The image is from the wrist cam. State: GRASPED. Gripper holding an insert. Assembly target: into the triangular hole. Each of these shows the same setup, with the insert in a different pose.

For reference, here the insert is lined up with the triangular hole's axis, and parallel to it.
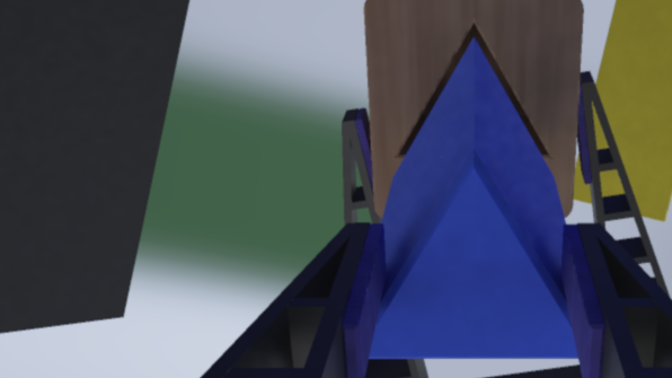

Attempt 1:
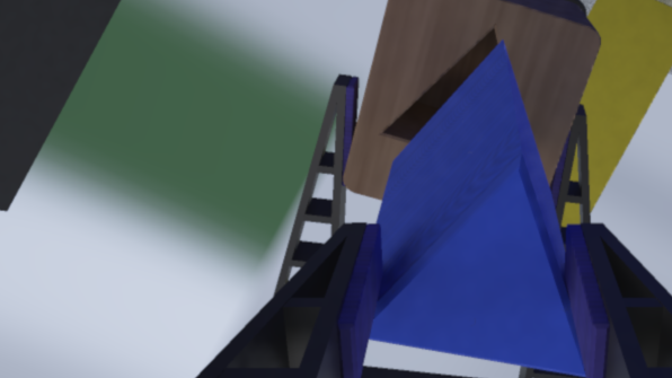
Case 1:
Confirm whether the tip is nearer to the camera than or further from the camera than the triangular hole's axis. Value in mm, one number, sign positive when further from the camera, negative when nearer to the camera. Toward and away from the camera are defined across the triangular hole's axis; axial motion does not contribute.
-0.5
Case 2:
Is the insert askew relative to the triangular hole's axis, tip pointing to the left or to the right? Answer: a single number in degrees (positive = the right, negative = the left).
0
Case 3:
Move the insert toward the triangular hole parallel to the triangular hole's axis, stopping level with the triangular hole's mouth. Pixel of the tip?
(481, 112)
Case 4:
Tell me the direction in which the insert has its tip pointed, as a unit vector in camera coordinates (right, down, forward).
[-0.01, -0.40, 0.92]

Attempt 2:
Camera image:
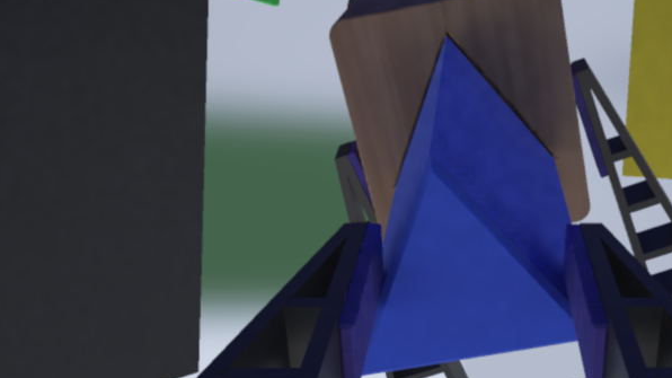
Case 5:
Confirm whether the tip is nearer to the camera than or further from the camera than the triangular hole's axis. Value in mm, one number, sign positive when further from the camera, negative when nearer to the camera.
0.0
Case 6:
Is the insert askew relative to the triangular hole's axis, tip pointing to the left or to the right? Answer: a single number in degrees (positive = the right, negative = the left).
0
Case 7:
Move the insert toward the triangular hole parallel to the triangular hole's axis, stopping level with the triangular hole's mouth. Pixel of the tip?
(465, 126)
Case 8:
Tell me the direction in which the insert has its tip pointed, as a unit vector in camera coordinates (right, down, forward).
[-0.01, -0.41, 0.91]
